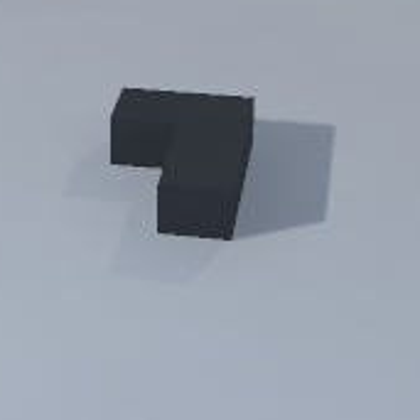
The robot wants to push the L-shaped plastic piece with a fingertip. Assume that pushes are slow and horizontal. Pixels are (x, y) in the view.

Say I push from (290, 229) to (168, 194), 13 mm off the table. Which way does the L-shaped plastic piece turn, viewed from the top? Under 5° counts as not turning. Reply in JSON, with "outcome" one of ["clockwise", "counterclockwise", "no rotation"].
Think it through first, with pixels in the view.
In the view, it goes mostly left.
The center of mass is at (192, 153).
The push's line passes below the center of mass.
Pushing left, below the center of mass, turns it clockwise.
Answer: {"outcome": "clockwise"}
